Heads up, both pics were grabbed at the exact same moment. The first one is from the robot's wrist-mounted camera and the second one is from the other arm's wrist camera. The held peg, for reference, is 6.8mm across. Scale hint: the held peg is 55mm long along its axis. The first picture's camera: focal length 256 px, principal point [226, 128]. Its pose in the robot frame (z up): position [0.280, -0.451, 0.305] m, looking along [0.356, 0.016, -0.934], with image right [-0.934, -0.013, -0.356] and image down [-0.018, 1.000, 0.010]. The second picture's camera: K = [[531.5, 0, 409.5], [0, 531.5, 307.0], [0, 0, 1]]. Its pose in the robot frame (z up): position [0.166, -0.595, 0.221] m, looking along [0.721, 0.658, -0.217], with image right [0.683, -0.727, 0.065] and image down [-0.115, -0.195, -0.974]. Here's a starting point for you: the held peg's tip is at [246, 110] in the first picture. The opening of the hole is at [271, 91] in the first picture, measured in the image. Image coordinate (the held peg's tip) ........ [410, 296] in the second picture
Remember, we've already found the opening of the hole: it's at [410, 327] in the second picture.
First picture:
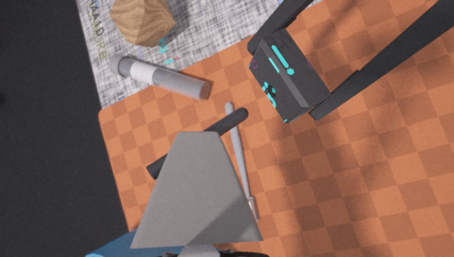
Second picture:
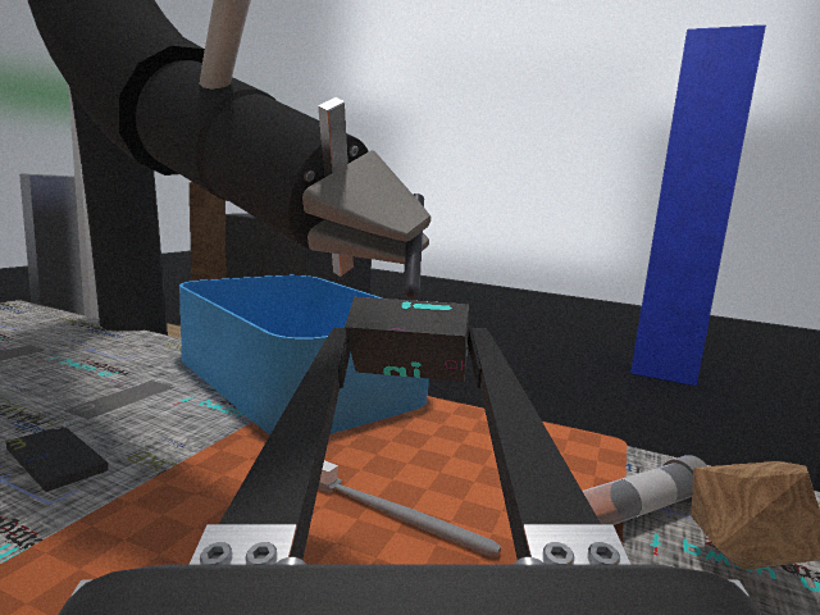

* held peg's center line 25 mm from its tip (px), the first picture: [207, 136]
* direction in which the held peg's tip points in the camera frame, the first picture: [0.76, -0.50, 0.42]
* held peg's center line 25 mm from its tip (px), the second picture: [413, 248]
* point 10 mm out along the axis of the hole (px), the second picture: [414, 307]
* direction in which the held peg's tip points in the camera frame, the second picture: [-0.05, 0.81, -0.59]
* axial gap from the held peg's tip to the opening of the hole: 17.1 mm
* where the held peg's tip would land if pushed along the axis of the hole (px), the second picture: [403, 329]
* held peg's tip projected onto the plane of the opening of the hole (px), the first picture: [273, 96]
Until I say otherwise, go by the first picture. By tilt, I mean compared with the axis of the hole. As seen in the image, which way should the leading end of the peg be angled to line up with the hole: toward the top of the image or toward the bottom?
bottom
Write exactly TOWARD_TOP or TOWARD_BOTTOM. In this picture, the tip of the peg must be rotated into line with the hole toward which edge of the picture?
TOWARD_BOTTOM
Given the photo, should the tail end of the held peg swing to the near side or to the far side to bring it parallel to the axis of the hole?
far side
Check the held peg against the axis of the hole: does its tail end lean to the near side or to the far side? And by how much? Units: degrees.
8° to the near side
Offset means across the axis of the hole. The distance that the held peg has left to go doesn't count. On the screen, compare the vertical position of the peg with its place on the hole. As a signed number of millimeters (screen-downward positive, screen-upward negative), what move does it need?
-2.8 mm
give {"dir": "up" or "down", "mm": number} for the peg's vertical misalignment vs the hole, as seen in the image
{"dir": "down", "mm": 2.8}
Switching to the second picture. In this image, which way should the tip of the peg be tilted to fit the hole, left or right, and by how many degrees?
Left, 7 degrees
